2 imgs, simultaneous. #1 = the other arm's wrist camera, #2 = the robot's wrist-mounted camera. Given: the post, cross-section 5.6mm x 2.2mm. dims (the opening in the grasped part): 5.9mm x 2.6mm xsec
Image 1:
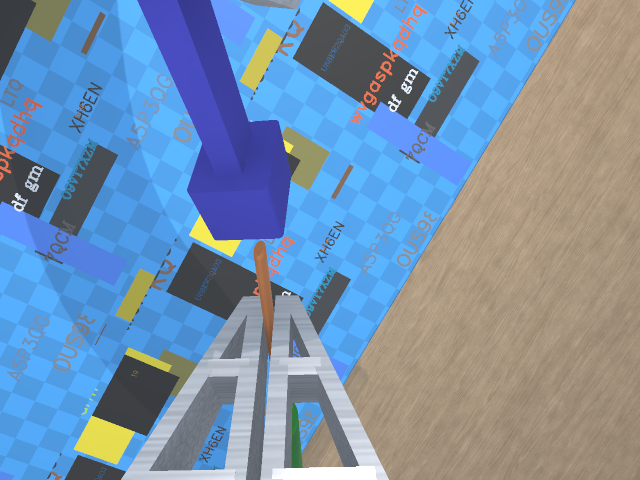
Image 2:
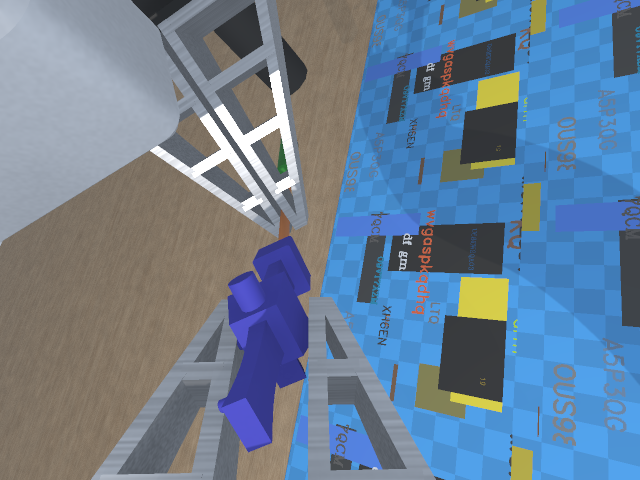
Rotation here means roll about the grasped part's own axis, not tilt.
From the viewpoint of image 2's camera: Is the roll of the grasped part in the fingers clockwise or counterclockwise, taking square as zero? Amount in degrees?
23° counterclockwise

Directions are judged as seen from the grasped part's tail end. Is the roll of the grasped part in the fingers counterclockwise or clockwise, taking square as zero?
counterclockwise

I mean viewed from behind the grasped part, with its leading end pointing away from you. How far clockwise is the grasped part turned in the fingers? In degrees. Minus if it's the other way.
-23

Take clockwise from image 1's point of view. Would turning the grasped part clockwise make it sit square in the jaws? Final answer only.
yes
